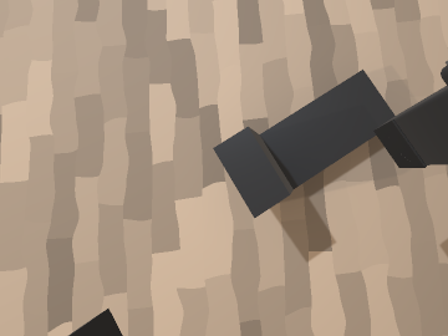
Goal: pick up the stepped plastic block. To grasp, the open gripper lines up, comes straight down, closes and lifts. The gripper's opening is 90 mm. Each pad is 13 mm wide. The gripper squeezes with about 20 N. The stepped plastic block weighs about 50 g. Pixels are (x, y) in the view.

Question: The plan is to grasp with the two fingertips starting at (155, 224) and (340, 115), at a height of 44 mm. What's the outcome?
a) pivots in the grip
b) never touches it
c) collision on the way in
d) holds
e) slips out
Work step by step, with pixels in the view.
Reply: Way in: clear.
The fingers overlap it by 5 mm from their tips.
Width at the pads: 16 mm
Once gripped, the pads press on it head-on.
Weight: about 50 g
Center of mass: (295, 148), 21 mm horizontally from the middle of where it's gripped
The pads can hold that.
Answer: d
